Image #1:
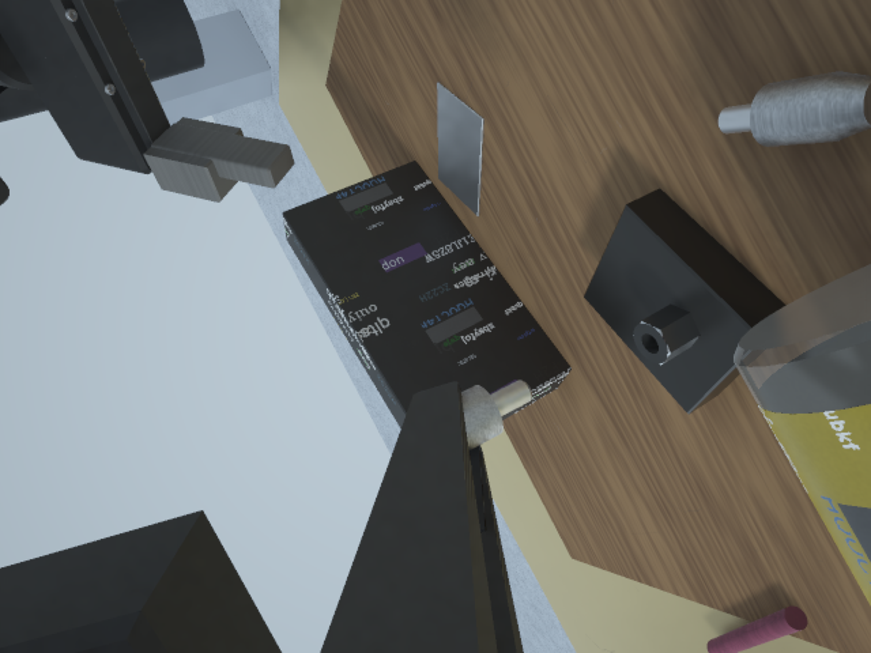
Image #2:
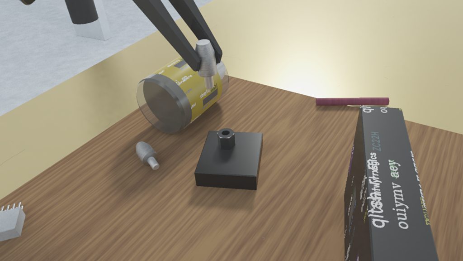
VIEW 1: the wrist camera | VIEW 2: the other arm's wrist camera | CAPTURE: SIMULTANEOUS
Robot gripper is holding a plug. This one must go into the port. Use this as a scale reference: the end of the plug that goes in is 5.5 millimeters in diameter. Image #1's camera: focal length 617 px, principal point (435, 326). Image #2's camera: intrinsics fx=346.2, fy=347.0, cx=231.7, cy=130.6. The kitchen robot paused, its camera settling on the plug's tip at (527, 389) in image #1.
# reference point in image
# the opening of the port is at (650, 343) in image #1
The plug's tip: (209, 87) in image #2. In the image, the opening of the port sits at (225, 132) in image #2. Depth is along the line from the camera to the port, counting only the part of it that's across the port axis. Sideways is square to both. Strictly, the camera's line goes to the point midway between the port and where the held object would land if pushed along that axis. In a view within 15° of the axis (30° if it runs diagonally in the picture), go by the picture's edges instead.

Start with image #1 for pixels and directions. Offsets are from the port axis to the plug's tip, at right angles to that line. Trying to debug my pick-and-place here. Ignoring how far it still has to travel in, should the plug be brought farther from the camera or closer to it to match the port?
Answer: Farther
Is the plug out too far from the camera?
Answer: No
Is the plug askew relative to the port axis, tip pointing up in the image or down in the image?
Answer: Down
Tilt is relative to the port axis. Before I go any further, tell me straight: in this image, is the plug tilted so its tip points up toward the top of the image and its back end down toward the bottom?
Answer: No
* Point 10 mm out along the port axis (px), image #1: (621, 360)
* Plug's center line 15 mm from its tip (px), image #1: (472, 417)
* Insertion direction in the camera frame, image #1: [0.84, -0.42, 0.33]
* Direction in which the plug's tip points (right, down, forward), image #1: [0.86, -0.38, 0.34]
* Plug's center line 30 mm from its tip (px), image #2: (203, 44)
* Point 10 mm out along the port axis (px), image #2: (224, 121)
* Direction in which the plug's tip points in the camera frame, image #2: [0.09, 0.78, 0.62]
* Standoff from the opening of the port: 39 mm
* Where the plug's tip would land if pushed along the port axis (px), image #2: (215, 135)
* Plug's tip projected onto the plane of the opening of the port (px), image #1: (649, 319)
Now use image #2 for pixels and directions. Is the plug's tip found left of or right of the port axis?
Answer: Left
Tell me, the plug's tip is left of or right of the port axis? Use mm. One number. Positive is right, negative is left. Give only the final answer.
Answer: -7
